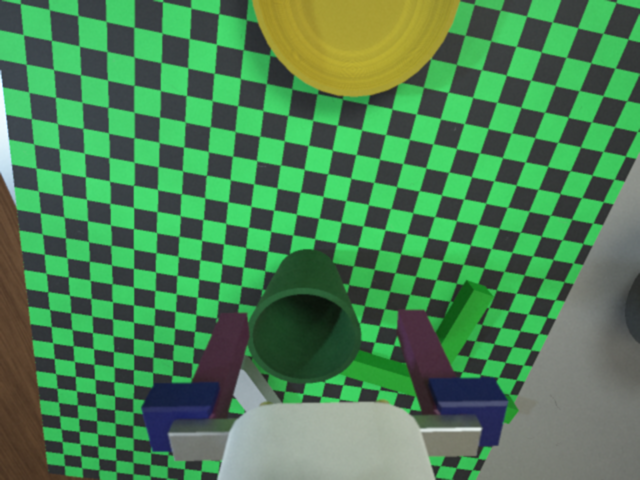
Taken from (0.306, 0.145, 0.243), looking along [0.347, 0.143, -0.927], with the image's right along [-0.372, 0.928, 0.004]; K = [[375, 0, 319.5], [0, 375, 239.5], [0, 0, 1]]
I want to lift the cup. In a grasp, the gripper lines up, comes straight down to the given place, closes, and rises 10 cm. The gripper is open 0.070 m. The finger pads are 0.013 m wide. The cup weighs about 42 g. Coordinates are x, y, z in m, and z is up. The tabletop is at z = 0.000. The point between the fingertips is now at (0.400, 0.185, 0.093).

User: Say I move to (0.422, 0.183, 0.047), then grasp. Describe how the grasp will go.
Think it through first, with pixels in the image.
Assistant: Open fingertips: (247, 306) and (363, 304)
Their height above the table: 0.047 m
Way in: clear.
The fingers overlap it by 0.026 m from their tips.
Width at the pads: 0.062 m
Once gripped, the pads press on it head-on.
Weight: about 42 g
Center of mass: (306, 301), 0.005 m horizontally from the middle of where it's gripped
The pads can hold that.
Answer: It's held firmly, and lifts cleanly.
